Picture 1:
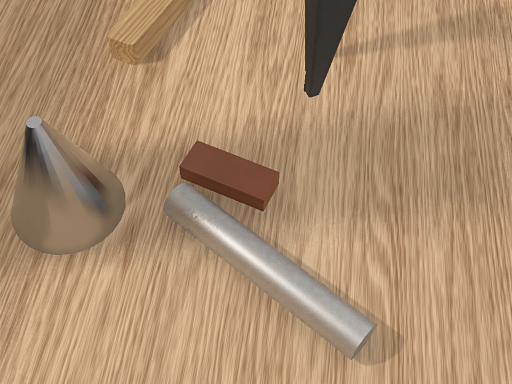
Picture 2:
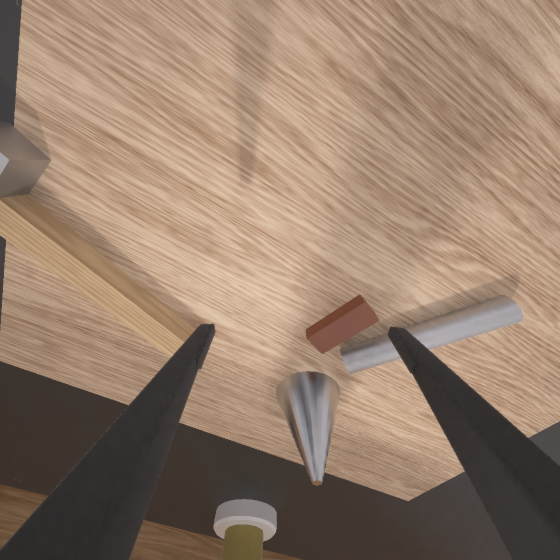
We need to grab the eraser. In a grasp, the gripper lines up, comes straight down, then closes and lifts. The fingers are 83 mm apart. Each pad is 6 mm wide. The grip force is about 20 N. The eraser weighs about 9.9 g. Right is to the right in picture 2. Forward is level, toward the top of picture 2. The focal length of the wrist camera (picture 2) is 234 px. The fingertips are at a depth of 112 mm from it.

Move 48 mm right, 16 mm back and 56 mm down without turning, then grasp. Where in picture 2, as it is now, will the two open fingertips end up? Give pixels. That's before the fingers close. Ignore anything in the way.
(304, 296) and (420, 298)

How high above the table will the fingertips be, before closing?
8 mm

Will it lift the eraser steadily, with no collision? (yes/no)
no
